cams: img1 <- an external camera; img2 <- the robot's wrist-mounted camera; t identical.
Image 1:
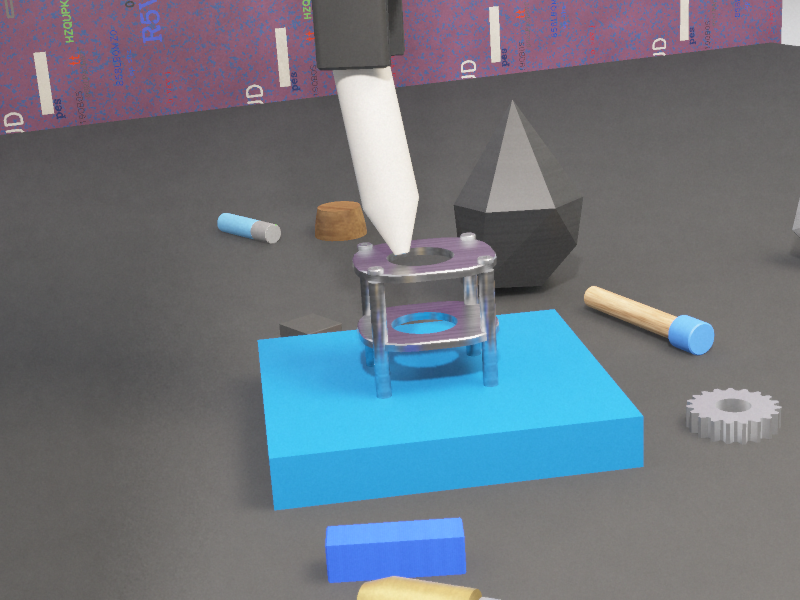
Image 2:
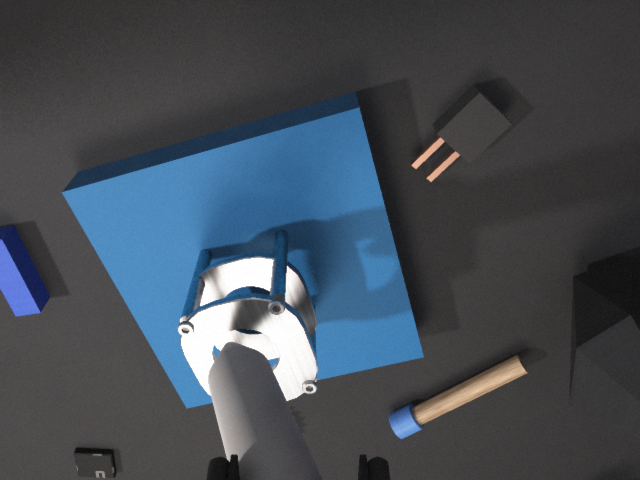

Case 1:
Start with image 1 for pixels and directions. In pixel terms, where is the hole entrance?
[420, 256]
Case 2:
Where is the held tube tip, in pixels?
[402, 253]
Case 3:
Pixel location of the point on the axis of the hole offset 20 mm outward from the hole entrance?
[416, 196]
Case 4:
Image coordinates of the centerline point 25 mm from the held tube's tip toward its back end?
[385, 178]
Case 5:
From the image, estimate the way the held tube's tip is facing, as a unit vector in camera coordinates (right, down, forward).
[0.21, 0.98, -0.02]
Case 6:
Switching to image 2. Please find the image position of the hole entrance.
[246, 355]
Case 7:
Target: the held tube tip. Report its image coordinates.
[230, 348]
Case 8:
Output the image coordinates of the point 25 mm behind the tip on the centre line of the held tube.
[245, 391]
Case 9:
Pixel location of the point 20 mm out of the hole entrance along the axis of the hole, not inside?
[240, 402]
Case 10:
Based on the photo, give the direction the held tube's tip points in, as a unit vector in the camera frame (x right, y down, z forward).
[-0.29, -0.31, 0.90]
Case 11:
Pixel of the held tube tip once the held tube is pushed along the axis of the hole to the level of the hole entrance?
[230, 343]
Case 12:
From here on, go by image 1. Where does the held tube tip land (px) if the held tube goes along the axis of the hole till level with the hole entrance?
[402, 260]
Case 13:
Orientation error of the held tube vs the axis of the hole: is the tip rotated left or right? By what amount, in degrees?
right, 9°
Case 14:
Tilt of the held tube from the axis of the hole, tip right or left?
right
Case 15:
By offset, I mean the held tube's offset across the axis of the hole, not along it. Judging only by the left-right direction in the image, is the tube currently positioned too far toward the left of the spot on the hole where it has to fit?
Yes
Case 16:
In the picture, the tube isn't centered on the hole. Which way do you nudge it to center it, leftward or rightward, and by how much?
Rightward, 5.9 mm
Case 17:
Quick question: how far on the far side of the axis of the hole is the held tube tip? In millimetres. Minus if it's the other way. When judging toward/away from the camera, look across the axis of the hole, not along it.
-3.7
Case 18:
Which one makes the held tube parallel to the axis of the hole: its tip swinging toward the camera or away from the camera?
away
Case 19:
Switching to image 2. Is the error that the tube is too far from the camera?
No
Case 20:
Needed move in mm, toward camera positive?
-4.4 mm
